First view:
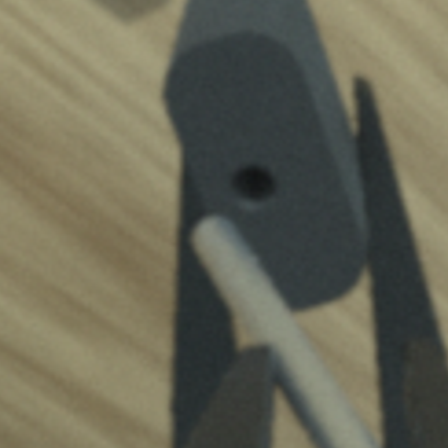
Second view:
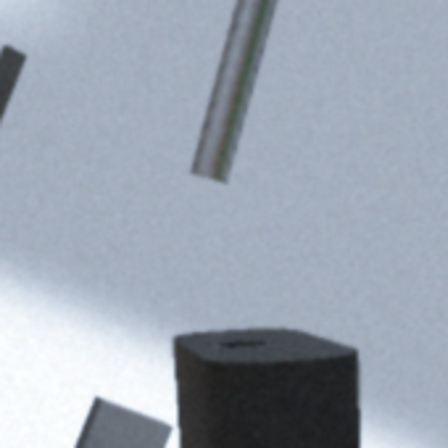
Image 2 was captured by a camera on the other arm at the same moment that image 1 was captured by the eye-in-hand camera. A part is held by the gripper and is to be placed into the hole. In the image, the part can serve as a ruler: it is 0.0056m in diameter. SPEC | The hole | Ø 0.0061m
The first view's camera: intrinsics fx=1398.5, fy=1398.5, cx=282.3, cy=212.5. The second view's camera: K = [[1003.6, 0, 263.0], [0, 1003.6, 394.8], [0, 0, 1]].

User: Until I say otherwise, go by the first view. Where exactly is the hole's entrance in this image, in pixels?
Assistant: (253, 186)
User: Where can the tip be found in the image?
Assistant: (214, 237)
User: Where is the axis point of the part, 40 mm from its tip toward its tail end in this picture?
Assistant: (311, 393)
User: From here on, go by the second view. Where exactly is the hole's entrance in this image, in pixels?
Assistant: (241, 344)
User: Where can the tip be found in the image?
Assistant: (208, 178)
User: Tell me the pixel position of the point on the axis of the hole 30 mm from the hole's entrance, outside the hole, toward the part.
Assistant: (231, 129)
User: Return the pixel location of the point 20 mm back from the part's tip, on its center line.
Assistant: (246, 39)
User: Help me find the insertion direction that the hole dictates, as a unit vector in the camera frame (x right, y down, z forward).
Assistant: [0.04, 0.99, 0.16]
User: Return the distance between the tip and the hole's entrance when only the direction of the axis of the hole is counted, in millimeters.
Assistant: 23.7 mm
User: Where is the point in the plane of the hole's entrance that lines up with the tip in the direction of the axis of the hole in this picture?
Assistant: (216, 342)
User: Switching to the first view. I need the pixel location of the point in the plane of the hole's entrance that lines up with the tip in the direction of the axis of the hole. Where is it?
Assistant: (224, 164)
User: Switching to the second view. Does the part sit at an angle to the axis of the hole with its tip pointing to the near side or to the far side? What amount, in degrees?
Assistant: far side, 1.9°
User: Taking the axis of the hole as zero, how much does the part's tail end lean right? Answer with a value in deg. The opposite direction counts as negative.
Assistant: 18.4
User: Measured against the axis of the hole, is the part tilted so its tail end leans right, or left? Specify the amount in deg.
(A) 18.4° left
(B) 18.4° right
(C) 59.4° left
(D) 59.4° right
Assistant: B
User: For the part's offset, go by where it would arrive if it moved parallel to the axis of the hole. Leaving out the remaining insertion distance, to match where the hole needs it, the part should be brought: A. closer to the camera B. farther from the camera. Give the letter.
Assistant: A
